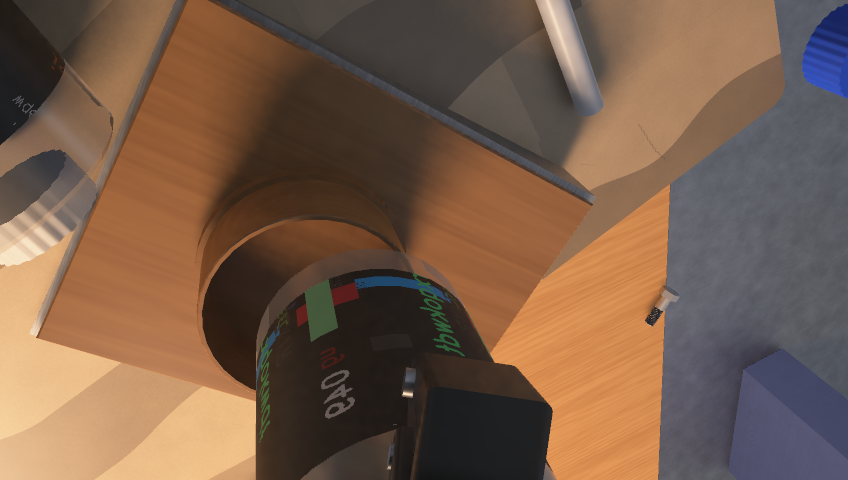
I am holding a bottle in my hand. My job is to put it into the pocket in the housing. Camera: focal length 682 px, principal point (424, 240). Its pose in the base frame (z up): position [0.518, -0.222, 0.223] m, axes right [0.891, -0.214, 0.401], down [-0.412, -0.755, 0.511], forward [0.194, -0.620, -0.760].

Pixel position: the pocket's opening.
(312, 315)

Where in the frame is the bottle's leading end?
(364, 340)

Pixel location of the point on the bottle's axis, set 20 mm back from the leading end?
(373, 378)

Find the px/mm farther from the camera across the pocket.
2.6

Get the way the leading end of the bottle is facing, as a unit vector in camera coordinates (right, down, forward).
[-0.22, -0.42, 0.88]

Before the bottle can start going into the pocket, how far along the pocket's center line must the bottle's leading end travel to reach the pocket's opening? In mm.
13.0 mm

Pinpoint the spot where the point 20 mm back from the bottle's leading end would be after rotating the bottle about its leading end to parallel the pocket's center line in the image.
(375, 380)

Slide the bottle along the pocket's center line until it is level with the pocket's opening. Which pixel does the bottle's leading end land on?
(357, 317)

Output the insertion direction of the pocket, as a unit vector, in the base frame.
[0.14, -0.15, -0.98]

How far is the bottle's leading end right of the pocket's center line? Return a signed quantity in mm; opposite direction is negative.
14.0

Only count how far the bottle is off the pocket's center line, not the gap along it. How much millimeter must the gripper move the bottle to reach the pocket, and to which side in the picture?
14.0 mm to the left

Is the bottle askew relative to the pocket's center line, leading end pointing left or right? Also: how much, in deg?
1.0° right

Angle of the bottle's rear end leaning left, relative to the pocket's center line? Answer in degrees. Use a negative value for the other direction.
1.0

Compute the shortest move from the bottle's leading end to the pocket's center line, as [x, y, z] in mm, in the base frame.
[-12.9, 6.8, -2.9]

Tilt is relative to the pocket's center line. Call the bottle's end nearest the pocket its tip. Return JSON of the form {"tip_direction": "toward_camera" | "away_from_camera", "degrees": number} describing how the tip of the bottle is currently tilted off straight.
{"tip_direction": "away_from_camera", "degrees": 2.0}

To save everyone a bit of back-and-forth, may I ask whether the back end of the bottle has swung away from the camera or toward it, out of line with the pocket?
Toward

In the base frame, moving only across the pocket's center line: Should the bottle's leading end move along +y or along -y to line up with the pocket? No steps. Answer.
+y

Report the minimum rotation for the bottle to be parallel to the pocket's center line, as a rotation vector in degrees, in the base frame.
[2, 1, 0]

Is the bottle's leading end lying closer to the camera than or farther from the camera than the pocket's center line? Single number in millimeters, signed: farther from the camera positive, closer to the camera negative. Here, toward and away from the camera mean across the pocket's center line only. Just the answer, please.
5.0

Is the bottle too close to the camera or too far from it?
Too far
